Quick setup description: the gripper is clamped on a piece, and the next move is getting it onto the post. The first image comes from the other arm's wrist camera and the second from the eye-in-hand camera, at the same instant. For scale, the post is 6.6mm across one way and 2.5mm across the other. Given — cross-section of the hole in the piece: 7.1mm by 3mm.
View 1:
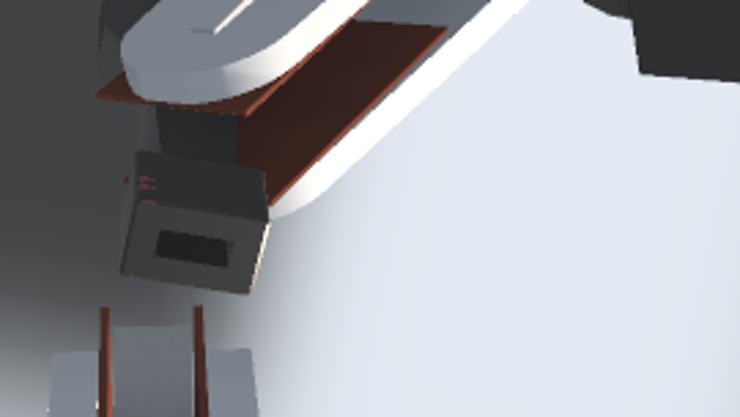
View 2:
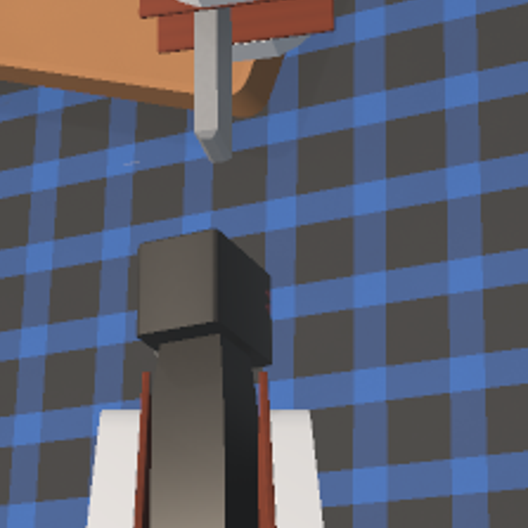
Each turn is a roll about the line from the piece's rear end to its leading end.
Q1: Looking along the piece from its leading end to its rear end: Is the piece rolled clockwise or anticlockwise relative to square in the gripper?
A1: clockwise
